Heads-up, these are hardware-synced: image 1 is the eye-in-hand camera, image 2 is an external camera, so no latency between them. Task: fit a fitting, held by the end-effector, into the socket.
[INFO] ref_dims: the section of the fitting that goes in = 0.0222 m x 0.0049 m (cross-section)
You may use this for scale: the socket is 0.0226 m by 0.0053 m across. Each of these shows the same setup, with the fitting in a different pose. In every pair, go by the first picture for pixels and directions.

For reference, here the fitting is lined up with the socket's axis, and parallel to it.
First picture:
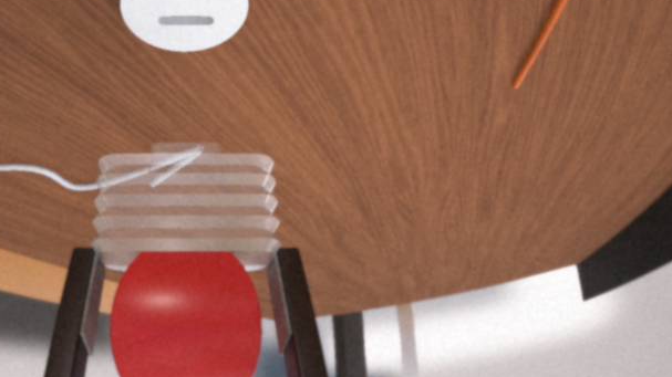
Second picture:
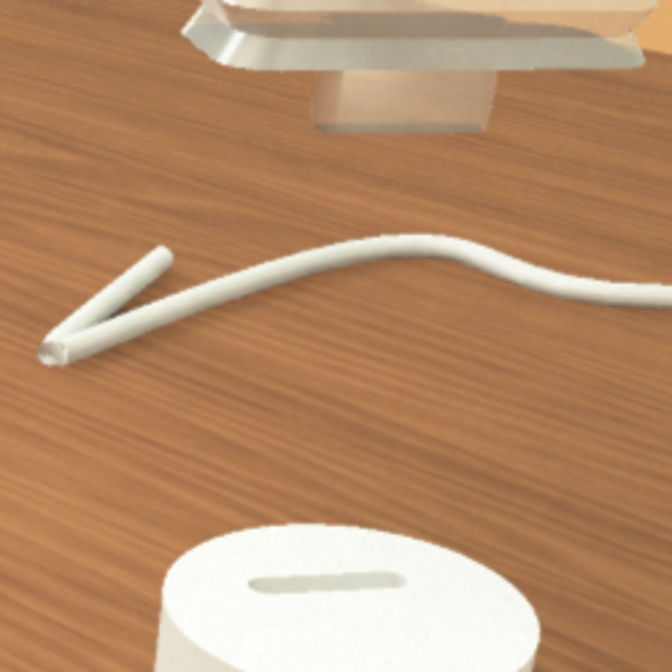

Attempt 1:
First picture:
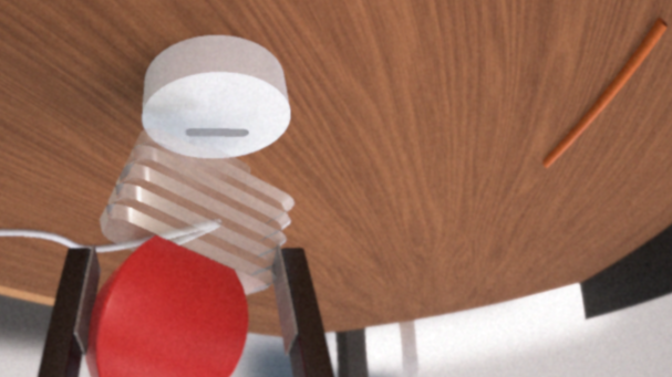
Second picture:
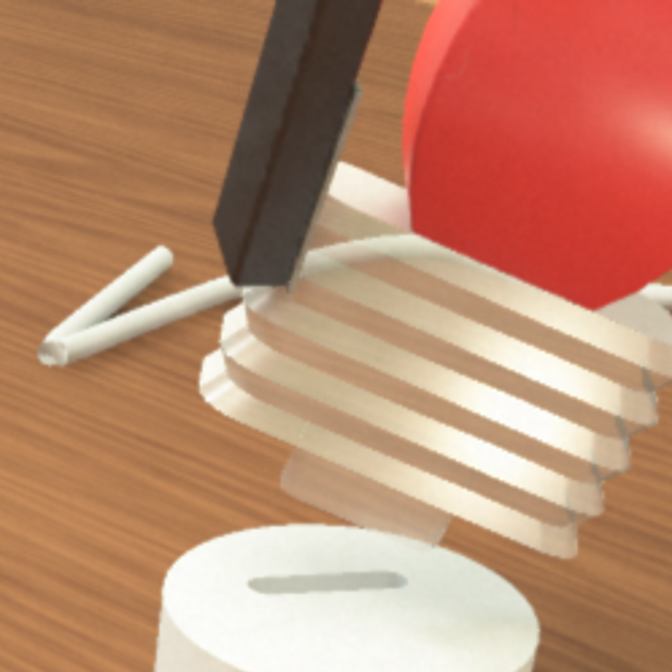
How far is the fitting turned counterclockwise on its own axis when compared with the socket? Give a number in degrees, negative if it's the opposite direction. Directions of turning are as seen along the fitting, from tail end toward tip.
-20
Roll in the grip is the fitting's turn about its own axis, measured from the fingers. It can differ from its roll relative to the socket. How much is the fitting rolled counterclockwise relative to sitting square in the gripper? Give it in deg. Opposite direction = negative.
-21
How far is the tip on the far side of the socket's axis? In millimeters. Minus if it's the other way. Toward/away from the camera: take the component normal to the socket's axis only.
-6
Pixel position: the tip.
(220, 154)

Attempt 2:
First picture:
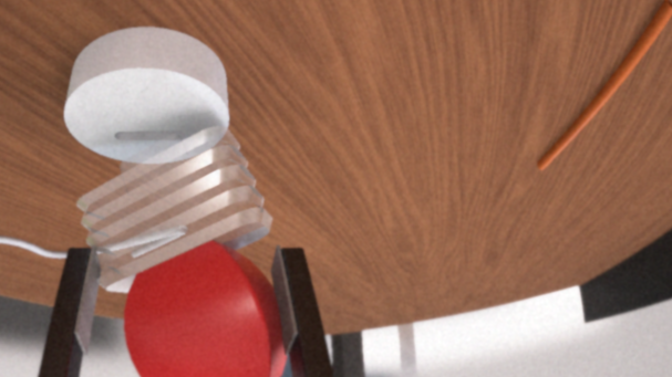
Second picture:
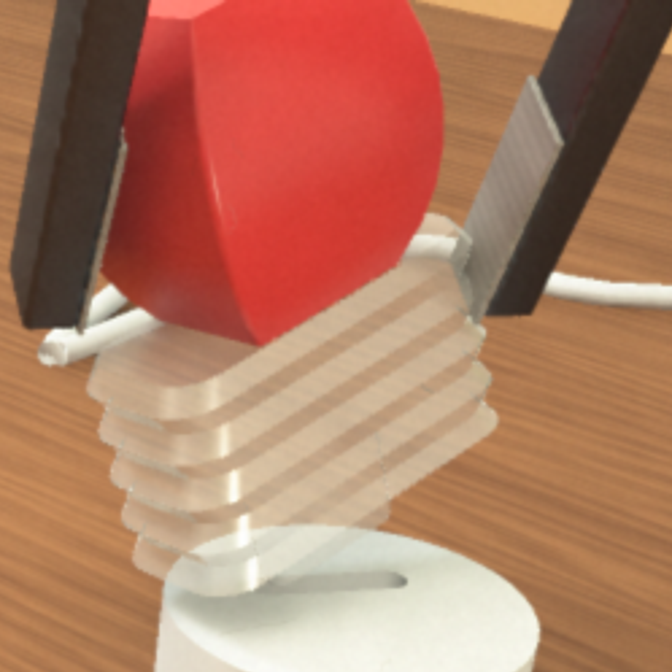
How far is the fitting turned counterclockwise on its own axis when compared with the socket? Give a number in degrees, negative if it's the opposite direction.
+24
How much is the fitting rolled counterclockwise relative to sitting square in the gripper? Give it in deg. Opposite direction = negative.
+24
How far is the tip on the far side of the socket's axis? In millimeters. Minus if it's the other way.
+2
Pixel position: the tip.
(149, 151)

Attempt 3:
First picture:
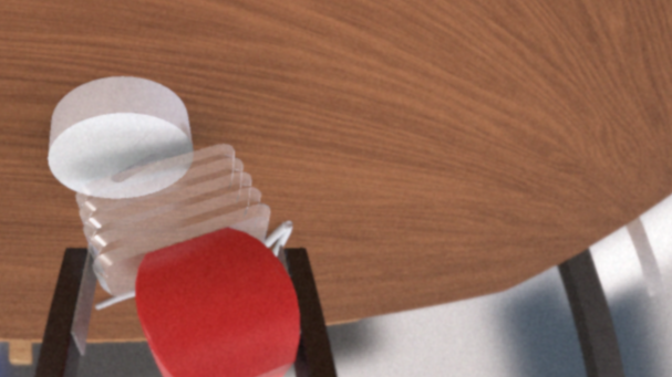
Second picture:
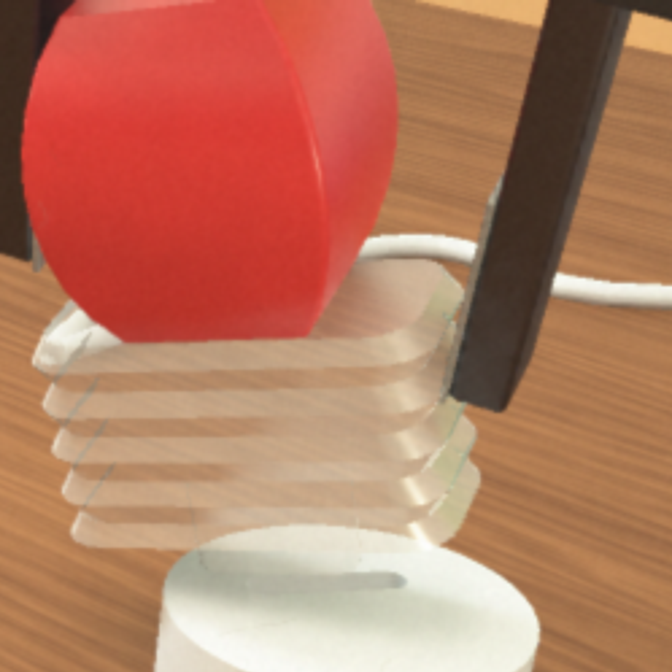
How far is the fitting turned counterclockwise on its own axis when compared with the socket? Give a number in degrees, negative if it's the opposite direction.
-36
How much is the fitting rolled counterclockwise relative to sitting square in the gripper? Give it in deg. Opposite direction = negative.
+3
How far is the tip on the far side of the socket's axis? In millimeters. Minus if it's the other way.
-6
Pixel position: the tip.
(150, 166)

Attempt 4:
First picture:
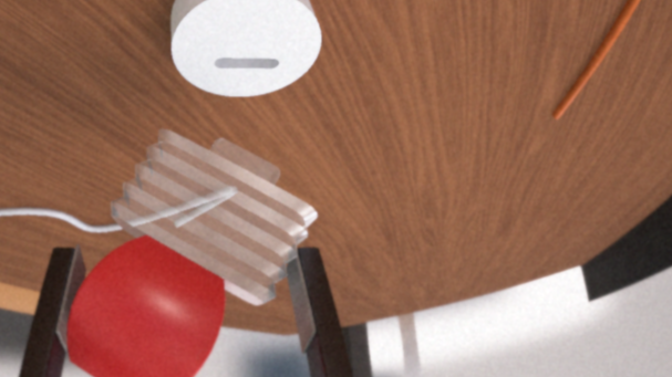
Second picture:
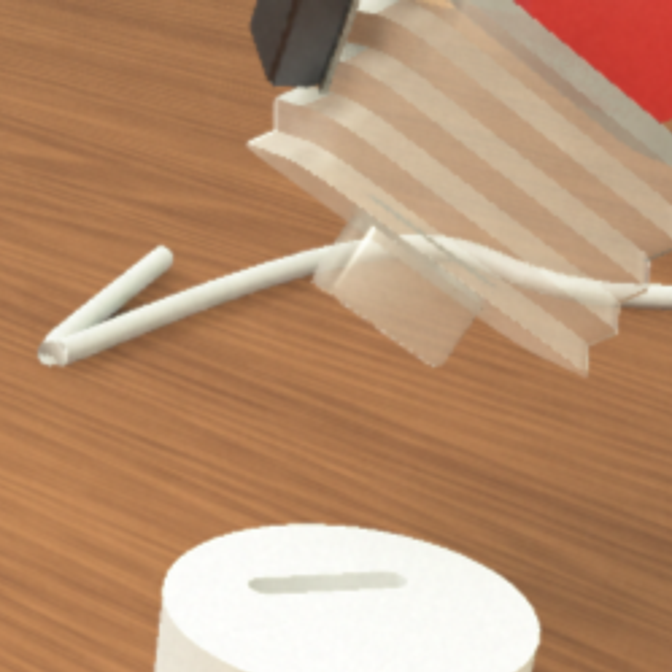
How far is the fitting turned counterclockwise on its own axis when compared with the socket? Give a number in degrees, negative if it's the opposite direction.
0
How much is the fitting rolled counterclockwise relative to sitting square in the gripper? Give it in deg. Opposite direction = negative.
+2
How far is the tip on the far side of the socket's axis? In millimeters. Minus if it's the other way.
+4
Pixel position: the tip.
(248, 155)
